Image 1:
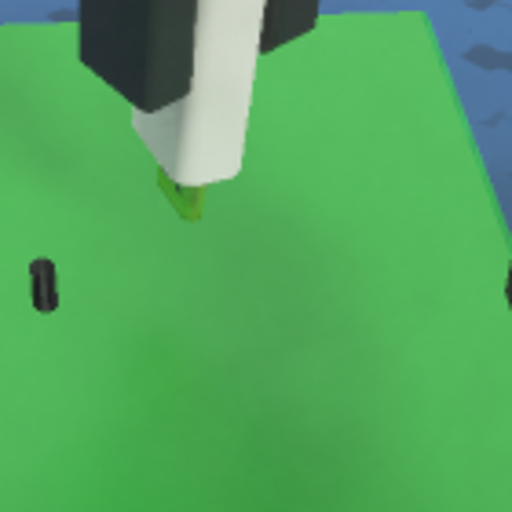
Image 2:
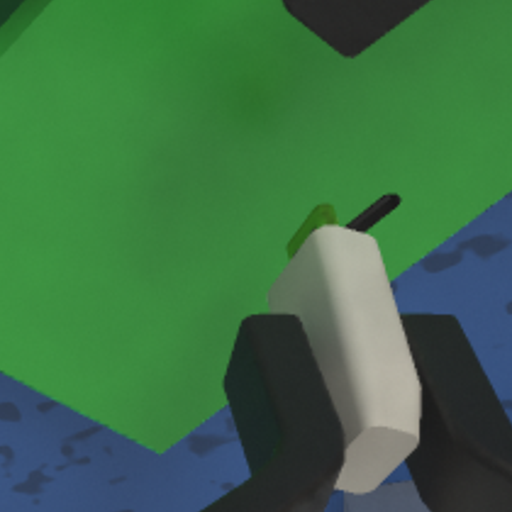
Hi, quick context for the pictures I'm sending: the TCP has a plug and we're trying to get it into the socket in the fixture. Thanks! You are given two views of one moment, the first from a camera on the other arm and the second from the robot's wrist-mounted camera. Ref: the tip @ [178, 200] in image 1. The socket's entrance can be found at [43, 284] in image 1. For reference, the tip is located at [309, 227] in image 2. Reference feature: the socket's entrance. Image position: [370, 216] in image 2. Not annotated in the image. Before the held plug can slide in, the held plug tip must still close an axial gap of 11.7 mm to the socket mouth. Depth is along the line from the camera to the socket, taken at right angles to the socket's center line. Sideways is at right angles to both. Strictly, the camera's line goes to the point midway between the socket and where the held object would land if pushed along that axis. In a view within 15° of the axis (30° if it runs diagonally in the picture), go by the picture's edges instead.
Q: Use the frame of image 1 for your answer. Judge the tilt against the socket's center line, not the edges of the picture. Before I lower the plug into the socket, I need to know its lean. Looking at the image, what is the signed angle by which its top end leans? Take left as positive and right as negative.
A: -2°
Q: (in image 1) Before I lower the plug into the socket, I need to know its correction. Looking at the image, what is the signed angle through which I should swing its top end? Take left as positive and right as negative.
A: 2°
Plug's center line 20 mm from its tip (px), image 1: [197, 44]
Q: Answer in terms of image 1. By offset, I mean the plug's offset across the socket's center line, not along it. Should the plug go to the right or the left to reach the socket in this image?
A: The left
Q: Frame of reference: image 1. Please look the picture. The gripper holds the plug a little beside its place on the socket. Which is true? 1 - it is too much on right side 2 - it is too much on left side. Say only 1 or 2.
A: 1
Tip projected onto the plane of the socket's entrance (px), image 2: [287, 166]
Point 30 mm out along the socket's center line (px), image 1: [44, 72]
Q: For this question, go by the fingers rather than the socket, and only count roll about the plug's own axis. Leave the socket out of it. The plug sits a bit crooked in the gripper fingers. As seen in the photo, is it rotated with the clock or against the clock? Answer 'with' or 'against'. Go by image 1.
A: with
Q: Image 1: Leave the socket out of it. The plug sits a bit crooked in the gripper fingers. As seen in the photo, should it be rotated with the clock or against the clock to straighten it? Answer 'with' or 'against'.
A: against
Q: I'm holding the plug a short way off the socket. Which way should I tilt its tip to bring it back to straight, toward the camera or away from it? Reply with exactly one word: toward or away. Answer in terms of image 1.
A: away
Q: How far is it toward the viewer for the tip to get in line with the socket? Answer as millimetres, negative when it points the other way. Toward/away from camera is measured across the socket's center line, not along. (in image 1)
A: 2.2
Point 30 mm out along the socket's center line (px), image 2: [442, 388]
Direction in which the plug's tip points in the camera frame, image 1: [-0.04, 0.74, 0.67]
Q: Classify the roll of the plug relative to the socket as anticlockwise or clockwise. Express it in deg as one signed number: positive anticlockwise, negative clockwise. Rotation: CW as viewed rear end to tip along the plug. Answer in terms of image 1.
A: 18
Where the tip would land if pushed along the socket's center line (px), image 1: [172, 276]
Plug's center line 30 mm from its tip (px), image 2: [359, 421]
